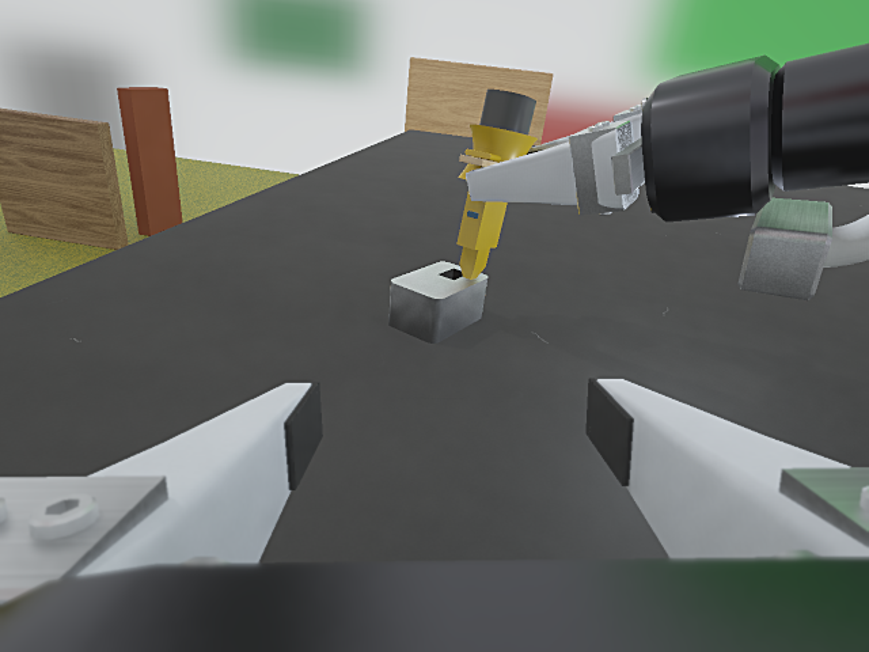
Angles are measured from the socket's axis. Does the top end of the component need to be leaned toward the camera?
Yes

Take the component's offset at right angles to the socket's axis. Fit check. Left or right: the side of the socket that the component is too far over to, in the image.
Right

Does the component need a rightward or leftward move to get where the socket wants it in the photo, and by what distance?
Leftward, 8 mm

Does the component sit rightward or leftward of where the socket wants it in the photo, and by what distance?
Rightward, 8 mm

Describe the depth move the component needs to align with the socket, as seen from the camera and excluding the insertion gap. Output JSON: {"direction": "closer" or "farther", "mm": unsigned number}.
{"direction": "farther", "mm": 4}

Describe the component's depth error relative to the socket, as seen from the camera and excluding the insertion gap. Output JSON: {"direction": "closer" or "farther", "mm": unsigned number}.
{"direction": "closer", "mm": 4}

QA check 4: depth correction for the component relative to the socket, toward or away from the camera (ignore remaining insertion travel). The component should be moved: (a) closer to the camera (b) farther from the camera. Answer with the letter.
b

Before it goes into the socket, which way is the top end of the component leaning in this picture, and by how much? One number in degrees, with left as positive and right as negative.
-5°

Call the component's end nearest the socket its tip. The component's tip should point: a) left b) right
b
